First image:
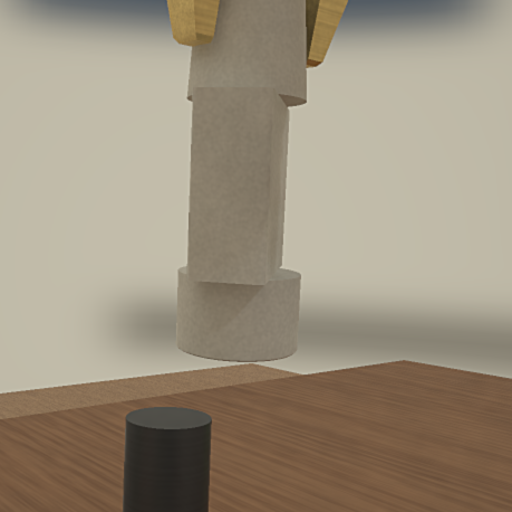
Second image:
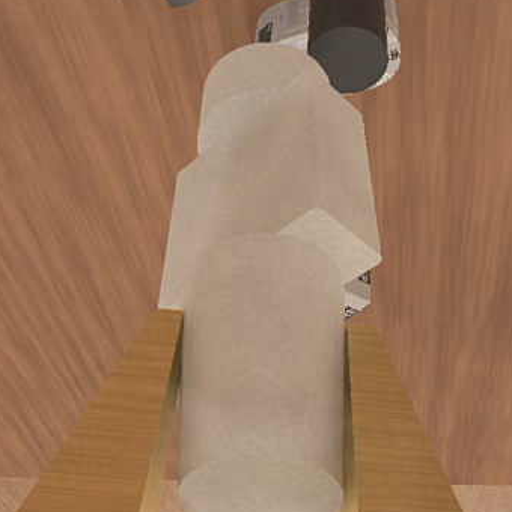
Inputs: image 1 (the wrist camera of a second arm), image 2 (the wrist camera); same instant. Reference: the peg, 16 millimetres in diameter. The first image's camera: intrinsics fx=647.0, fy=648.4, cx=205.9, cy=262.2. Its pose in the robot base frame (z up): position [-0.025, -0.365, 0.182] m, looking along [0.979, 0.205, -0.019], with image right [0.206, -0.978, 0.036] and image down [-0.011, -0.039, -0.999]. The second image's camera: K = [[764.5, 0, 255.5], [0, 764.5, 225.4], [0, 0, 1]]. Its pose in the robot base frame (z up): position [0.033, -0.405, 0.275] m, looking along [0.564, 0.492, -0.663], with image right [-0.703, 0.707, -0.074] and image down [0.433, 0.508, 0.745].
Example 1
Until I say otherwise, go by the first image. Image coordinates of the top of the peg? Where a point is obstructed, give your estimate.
(168, 417)
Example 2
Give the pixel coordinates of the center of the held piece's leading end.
(236, 346)
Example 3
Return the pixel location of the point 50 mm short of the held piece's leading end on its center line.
(247, 87)
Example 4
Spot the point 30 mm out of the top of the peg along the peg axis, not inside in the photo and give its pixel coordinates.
(174, 255)
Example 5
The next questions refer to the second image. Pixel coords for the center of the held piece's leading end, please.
(267, 98)
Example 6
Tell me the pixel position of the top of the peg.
(347, 61)
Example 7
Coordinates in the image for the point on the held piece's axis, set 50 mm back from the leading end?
(263, 303)
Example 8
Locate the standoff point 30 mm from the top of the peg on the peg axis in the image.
(348, 167)
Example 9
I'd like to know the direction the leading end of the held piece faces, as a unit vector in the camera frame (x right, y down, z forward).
[0.02, -0.69, 0.72]
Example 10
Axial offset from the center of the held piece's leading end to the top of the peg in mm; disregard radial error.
12.5 mm
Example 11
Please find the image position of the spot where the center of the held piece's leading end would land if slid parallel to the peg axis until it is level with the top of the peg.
(271, 58)
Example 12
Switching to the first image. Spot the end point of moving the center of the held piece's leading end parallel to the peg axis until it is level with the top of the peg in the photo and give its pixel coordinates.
(233, 408)
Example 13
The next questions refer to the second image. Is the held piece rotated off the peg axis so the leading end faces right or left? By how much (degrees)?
Left, 3°
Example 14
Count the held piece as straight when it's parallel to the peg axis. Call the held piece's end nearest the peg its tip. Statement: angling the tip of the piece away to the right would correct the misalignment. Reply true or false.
true
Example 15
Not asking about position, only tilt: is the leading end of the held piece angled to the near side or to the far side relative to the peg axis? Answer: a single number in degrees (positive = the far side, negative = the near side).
5
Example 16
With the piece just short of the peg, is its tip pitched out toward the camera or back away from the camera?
Back away from the camera
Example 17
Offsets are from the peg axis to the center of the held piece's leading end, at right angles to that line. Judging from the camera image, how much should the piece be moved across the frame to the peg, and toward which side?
14.9 mm toward the right
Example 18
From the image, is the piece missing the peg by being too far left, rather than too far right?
Yes
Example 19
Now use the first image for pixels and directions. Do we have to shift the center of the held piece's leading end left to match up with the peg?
Yes
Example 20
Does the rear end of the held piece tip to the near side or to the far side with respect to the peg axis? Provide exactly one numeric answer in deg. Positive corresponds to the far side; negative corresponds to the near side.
-6
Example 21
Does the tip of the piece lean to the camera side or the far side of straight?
It leans to the far side, by 6°.
